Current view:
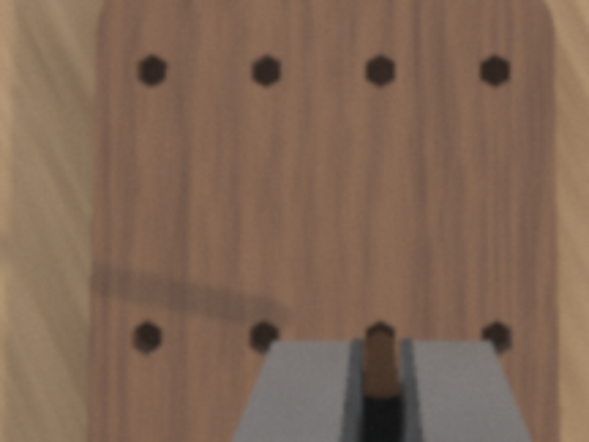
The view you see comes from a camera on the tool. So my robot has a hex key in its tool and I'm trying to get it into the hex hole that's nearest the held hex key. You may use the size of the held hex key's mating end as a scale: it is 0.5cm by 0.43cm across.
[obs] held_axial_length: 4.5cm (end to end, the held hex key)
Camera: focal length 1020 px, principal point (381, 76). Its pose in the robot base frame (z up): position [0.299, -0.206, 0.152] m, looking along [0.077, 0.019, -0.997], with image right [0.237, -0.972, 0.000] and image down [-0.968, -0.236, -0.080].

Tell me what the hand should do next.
It's lined up and straight, so push it straight in.
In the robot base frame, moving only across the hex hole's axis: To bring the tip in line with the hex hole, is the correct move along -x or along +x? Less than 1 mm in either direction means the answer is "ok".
ok
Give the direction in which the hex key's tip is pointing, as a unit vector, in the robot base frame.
[0.00, 0.00, -1.00]
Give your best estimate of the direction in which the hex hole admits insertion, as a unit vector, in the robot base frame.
[0.00, 0.00, -1.00]
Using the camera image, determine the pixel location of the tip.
(380, 346)
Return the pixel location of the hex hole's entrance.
(380, 338)
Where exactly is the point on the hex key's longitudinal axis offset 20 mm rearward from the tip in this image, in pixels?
(381, 373)
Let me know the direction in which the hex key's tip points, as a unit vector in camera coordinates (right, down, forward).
[0.00, 0.08, 1.00]
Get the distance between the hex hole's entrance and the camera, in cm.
17.0 cm
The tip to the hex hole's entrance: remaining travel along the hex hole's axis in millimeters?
Hard to tell from nearly end-on: about 0 to 10 mm. A side view would help.
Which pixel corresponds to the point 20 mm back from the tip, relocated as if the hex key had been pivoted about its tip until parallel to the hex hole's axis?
(380, 373)
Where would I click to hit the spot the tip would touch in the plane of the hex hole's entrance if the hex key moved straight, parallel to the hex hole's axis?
(380, 337)
